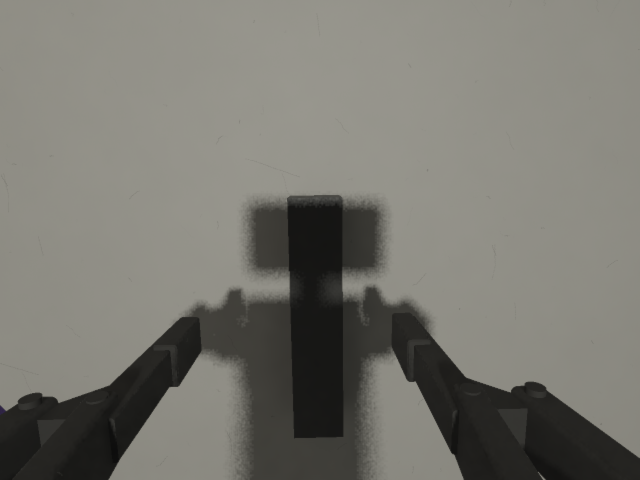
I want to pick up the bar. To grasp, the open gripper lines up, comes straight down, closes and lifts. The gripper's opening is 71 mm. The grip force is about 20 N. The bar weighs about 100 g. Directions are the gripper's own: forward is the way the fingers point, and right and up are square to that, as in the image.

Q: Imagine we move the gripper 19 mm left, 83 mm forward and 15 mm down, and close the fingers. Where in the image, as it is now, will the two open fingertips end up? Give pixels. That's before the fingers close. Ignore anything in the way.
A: (210, 302) and (330, 299)

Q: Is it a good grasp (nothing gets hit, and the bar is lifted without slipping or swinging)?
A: No.
